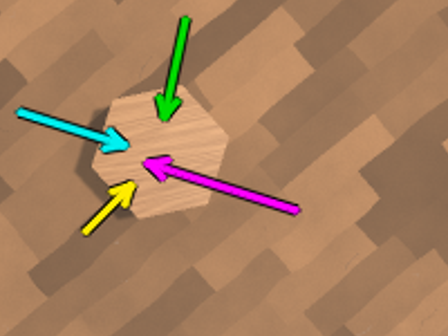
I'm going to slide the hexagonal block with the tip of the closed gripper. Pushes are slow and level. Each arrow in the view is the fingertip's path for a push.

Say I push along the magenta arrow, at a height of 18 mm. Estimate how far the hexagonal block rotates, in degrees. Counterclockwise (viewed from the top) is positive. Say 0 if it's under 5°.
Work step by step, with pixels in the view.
The push goes from [295, 210] to [148, 163].
In the view, it goes mostly left.
The center of mass is at [157, 154].
The push's line passes below the center of mass.
Pushing left, below the center of mass, turns it clockwise.
Answer: -26
